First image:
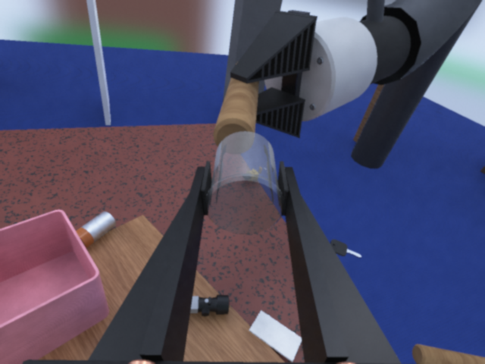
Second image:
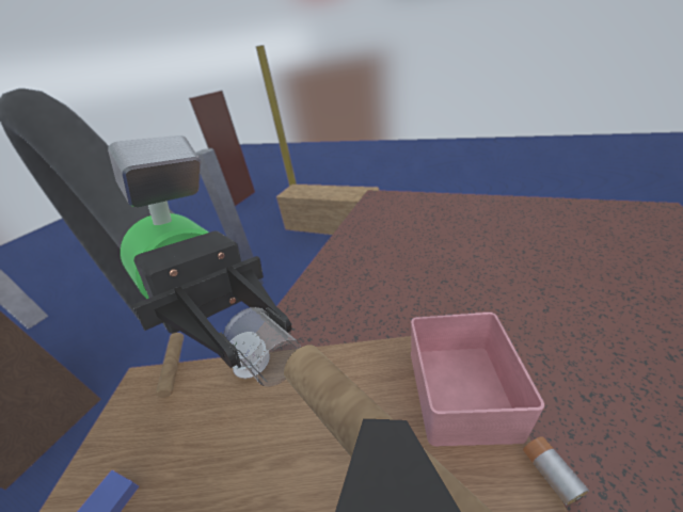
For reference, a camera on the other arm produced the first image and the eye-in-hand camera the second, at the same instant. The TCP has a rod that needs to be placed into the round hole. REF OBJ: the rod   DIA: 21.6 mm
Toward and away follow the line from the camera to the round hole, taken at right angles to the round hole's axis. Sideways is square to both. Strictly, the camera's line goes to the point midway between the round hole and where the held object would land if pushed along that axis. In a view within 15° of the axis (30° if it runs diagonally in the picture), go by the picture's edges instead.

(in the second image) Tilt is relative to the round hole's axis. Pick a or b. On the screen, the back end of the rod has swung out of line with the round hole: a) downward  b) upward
a

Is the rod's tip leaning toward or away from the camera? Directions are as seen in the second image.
It's leaning away from the camera.

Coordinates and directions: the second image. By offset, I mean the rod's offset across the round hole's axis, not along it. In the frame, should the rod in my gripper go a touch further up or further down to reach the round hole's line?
down
